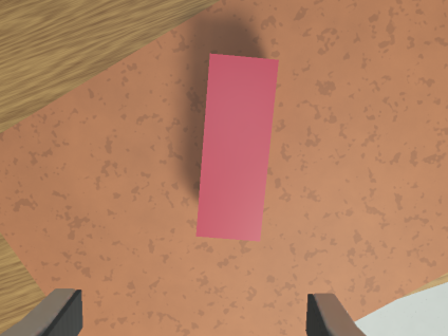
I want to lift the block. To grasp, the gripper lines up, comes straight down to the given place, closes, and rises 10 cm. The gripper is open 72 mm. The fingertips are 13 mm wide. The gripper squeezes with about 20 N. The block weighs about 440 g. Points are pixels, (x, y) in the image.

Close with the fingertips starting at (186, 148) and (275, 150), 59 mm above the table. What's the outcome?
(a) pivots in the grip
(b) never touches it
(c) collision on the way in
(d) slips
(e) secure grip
e
